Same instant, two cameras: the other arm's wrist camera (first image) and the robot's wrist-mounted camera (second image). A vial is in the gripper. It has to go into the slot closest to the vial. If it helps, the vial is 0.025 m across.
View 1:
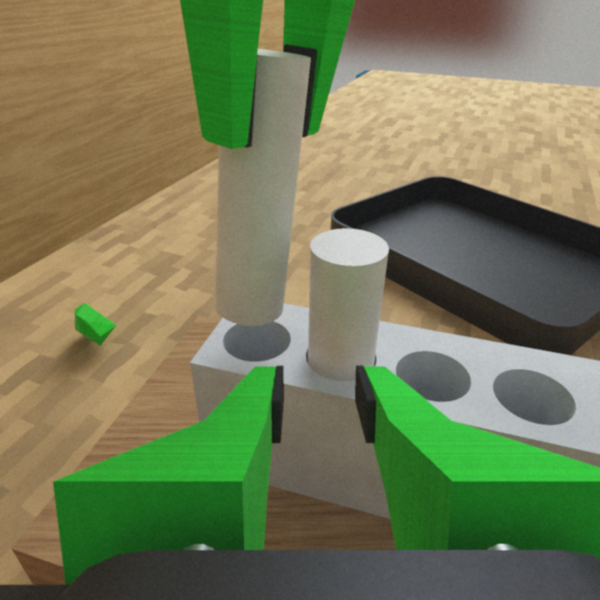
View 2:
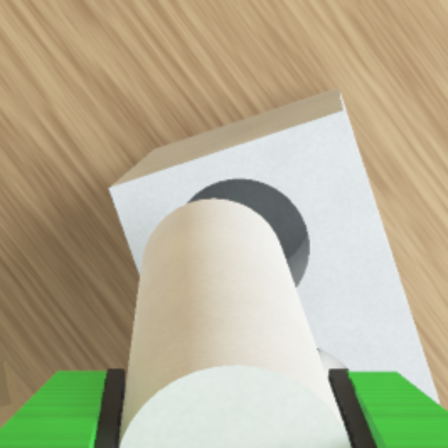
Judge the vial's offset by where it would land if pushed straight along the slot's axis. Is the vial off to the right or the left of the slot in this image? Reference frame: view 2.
The left
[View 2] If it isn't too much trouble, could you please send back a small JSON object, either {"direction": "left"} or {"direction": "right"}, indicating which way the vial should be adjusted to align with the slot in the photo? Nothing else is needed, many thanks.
{"direction": "right"}
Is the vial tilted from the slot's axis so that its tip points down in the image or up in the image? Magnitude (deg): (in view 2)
up, 2.2°
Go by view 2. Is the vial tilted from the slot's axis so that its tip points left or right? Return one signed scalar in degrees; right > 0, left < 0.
-6.9
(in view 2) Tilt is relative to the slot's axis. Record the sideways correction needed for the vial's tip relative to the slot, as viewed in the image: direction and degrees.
Right, 6.9°
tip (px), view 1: (249, 308)
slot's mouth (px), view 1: (257, 339)
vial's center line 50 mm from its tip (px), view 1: (258, 173)
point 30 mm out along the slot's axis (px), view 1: (253, 273)
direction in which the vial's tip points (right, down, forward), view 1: [-0.11, 0.86, 0.50]
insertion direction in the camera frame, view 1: [-0.01, 0.83, 0.56]
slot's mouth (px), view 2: (239, 247)
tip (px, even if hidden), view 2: (212, 267)
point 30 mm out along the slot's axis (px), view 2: (227, 285)
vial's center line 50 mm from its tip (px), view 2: (223, 365)
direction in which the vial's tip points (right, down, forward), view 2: [0.00, -0.22, 0.98]
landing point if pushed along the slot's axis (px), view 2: (220, 247)
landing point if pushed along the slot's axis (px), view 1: (251, 344)
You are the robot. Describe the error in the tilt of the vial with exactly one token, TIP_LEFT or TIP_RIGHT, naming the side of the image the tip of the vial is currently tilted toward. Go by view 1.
TIP_LEFT
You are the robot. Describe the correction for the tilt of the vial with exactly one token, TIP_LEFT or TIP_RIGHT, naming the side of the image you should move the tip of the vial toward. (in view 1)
TIP_RIGHT
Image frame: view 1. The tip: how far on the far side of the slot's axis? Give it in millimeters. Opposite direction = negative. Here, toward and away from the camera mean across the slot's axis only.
-2.8
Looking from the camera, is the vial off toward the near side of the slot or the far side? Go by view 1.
Near side
